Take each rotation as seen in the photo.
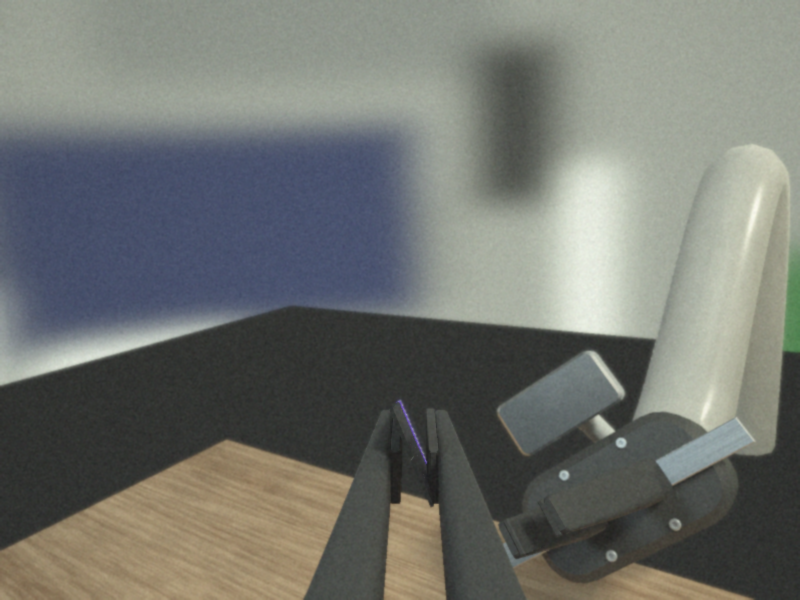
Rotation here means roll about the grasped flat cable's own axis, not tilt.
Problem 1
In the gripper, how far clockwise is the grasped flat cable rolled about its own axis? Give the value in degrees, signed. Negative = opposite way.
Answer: -23
